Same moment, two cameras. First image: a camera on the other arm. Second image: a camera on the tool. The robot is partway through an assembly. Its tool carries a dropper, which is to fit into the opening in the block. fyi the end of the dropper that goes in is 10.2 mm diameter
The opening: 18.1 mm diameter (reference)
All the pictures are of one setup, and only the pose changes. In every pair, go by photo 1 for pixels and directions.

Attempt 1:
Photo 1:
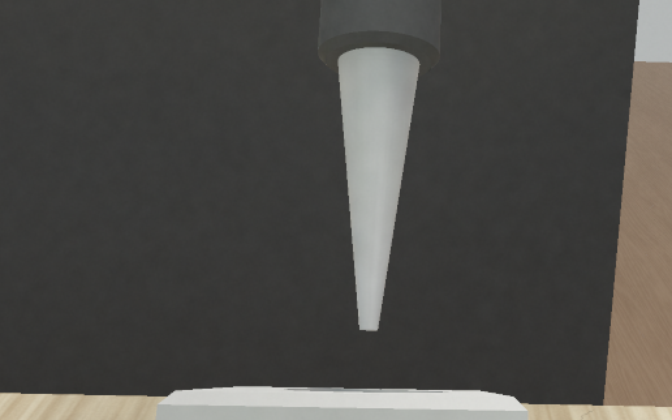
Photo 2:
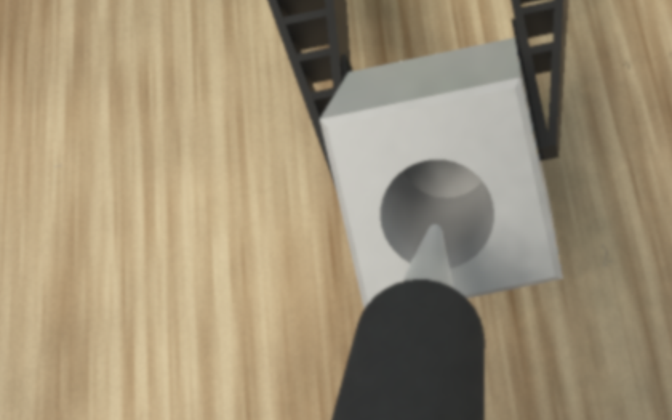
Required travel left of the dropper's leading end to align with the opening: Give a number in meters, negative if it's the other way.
0.0000

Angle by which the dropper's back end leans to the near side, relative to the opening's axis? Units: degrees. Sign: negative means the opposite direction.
0
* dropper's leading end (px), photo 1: (368, 329)
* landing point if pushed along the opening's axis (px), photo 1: (366, 390)
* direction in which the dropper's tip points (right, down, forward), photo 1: [-0.02, 0.94, -0.33]

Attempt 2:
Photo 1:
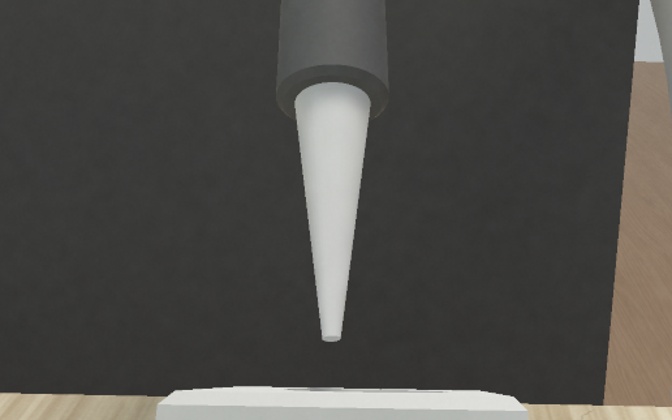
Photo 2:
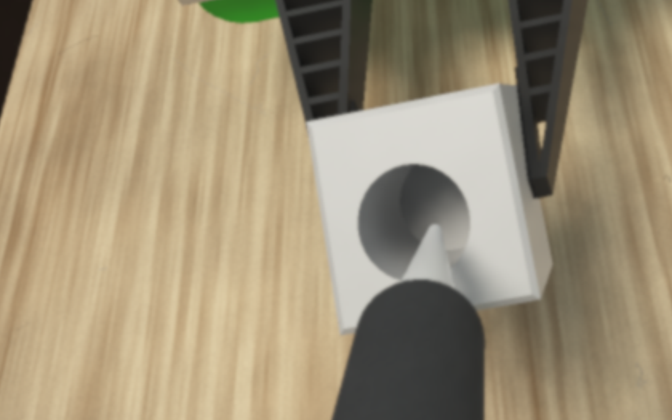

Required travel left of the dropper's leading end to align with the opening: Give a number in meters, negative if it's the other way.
-0.0041

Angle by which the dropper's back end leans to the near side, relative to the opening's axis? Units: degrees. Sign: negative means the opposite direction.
-16
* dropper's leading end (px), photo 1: (331, 338)
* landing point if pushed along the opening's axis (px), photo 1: (328, 389)
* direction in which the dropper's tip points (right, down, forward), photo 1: [0.06, 0.82, -0.57]

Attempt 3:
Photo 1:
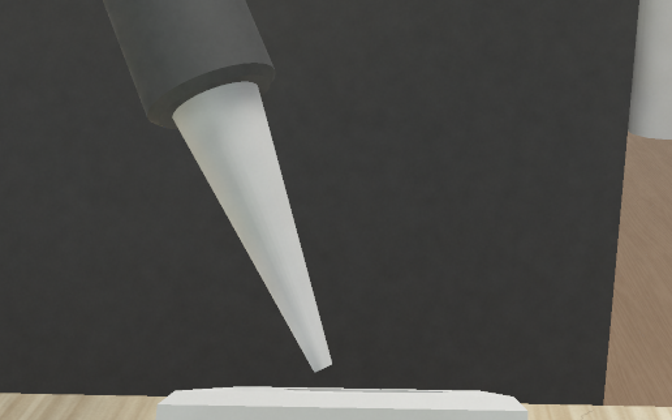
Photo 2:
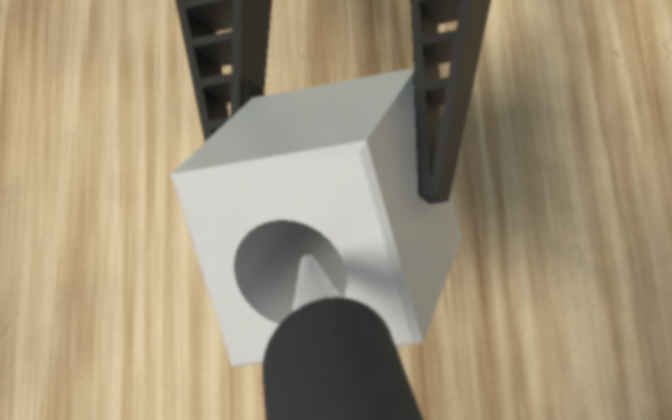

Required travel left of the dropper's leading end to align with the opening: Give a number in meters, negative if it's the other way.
-0.0047

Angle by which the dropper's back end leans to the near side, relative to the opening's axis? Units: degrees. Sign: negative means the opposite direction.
2
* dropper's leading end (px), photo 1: (323, 368)
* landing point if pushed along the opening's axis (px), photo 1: (322, 390)
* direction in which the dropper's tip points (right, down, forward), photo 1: [0.42, 0.88, -0.22]

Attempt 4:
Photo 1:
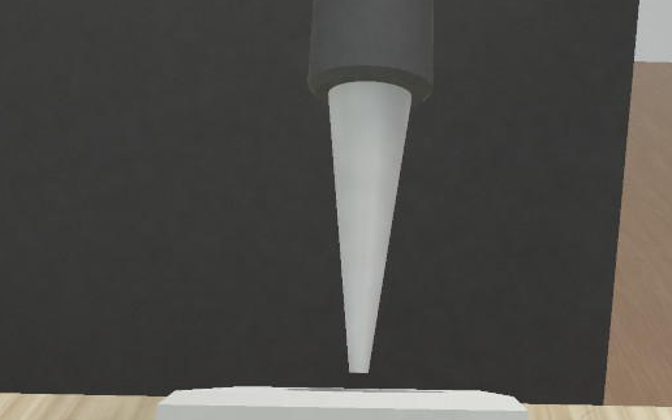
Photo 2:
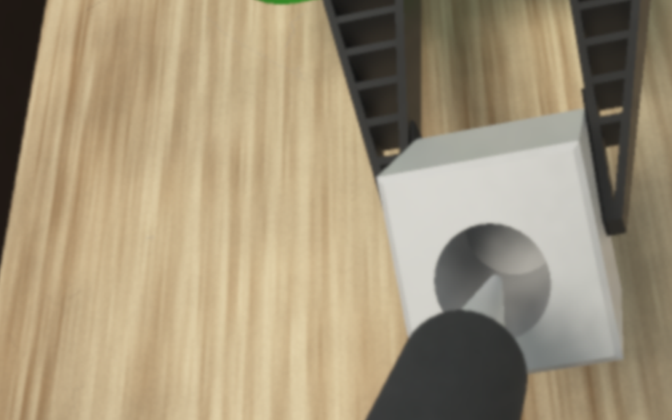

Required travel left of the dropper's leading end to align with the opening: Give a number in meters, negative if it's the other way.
-0.0009

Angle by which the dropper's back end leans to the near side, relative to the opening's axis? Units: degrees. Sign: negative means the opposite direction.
0
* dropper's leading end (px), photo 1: (358, 372)
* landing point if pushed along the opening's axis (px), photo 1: (358, 390)
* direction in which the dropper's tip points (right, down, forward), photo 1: [-0.02, 0.94, -0.33]
